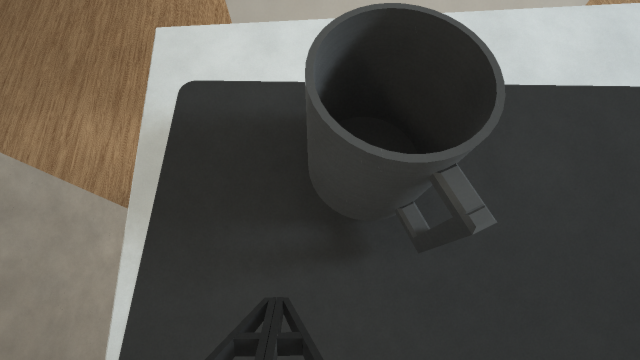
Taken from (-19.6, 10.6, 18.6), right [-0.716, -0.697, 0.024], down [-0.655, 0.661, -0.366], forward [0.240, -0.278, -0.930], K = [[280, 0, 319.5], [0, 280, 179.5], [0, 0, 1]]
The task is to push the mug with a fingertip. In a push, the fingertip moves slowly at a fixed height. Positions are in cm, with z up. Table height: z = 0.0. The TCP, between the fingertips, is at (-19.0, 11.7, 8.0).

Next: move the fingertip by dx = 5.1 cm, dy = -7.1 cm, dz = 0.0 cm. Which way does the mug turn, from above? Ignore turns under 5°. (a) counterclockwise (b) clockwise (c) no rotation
b

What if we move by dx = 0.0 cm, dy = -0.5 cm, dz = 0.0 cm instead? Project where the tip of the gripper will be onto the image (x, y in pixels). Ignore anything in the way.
(286, 293)

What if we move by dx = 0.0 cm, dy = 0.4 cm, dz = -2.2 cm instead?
(276, 309)

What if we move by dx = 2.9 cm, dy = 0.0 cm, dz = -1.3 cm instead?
(232, 249)

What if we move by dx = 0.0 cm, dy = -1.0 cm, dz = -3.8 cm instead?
(300, 284)
